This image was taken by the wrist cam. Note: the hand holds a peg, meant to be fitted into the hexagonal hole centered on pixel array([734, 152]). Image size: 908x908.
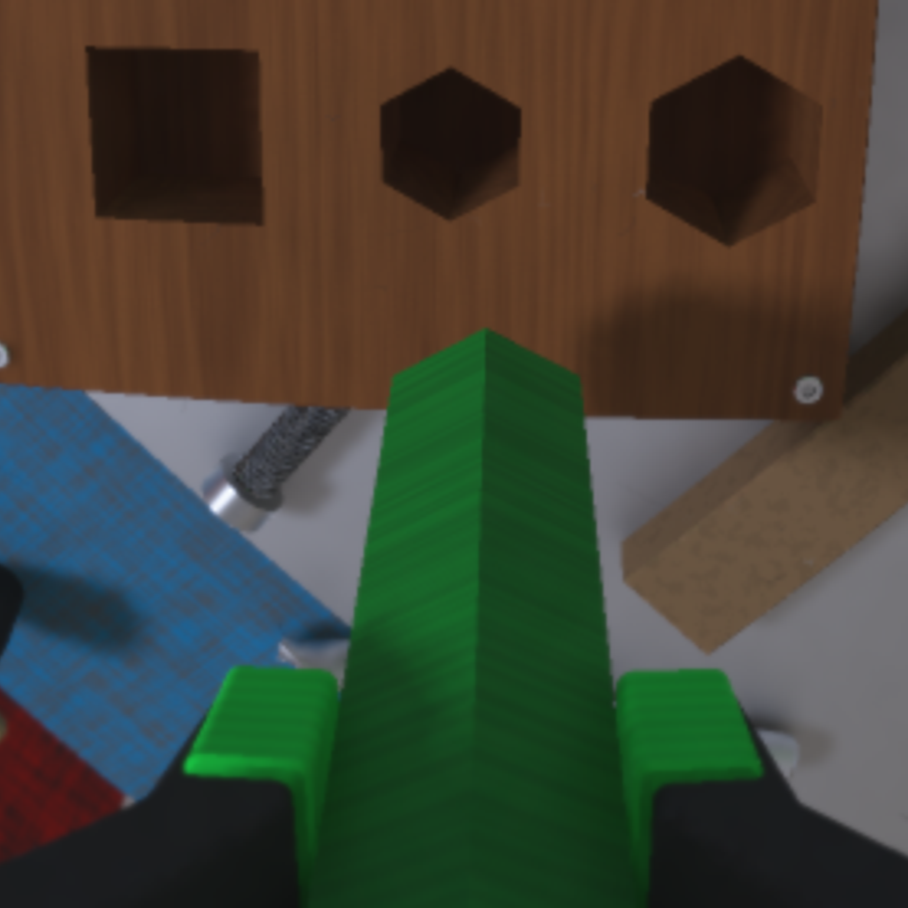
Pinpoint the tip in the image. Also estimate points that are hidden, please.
(486, 418)

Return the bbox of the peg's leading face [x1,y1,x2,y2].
[403, 338, 569, 493]

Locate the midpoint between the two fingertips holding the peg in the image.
(477, 777)

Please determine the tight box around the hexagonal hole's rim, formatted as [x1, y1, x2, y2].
[646, 60, 822, 242]

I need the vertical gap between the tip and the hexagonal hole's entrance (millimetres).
22.8

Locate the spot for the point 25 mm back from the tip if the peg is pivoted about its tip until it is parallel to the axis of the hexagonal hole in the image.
(474, 520)

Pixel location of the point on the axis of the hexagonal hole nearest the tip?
(757, 205)

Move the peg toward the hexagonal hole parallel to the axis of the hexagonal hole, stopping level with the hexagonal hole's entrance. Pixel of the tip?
(495, 345)

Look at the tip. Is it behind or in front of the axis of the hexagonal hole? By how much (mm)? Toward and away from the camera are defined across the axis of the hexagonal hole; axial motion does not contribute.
24.6 mm behind

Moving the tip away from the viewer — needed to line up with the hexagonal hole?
no

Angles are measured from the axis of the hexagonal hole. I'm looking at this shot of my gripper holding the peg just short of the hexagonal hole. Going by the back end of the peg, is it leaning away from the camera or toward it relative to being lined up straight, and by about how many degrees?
Away from the camera, 2°

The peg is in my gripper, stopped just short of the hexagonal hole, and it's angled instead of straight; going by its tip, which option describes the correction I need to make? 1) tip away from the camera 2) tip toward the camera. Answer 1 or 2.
1

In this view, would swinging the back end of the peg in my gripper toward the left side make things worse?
No

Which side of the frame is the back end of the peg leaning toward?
Right
